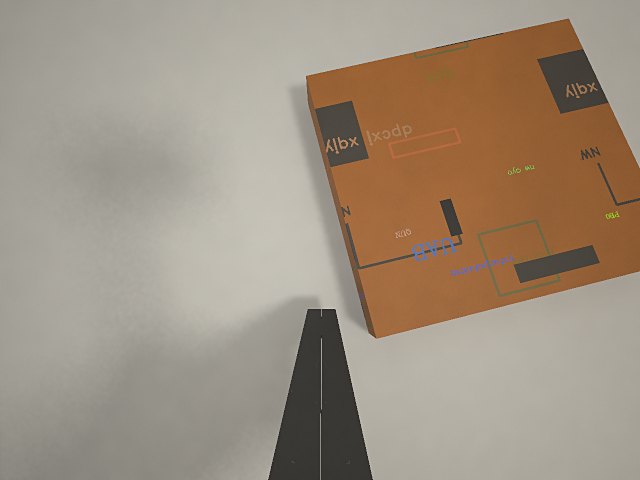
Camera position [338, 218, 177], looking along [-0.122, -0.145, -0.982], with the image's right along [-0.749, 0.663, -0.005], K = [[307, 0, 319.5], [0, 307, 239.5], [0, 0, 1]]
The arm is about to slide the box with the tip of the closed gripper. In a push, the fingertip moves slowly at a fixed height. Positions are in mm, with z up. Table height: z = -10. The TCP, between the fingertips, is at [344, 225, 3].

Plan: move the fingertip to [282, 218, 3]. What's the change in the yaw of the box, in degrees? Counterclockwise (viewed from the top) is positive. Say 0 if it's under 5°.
0
